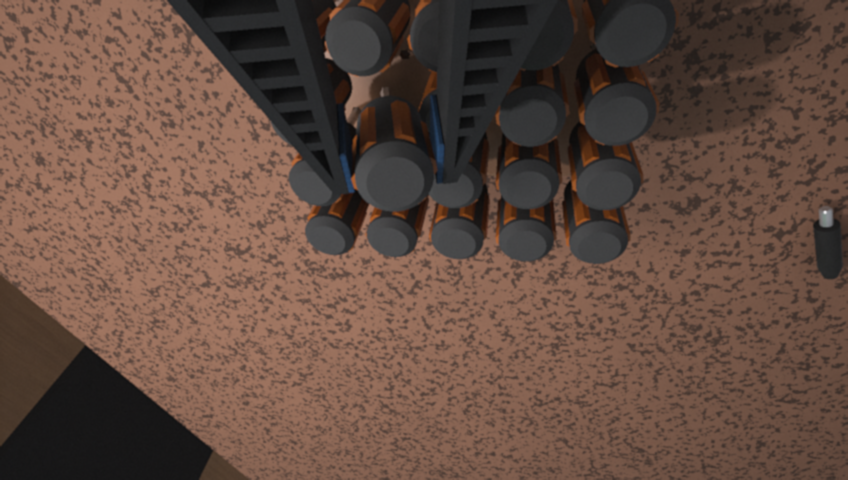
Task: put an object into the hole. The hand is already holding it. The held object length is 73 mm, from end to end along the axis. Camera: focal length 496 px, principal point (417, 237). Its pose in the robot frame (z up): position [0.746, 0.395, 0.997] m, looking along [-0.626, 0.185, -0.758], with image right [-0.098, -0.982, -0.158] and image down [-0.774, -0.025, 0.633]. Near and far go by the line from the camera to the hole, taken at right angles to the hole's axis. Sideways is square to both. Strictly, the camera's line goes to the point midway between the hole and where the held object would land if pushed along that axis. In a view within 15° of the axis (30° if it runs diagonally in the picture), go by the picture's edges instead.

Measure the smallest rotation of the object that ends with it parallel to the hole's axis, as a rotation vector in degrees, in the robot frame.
[-14, -3, 0]
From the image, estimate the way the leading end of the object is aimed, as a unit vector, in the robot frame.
[-0.06, 0.25, -0.97]
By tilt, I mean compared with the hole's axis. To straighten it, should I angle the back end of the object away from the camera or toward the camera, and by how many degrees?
Away from the camera, 11 degrees
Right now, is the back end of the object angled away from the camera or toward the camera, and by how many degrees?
Toward the camera, 11 degrees
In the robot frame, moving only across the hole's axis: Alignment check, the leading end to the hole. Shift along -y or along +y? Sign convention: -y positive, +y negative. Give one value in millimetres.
0.1
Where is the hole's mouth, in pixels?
(404, 54)
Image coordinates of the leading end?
(385, 91)
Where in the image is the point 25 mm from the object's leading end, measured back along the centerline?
(388, 116)
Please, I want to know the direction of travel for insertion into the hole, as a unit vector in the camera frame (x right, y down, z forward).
[0.16, -0.63, 0.76]
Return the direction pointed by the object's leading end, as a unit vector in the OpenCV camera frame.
[-0.09, -0.57, 0.81]
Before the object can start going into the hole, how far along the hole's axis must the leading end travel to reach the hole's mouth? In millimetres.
40.3 mm
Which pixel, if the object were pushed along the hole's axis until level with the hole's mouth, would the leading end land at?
(404, 54)
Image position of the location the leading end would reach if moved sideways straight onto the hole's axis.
(386, 91)
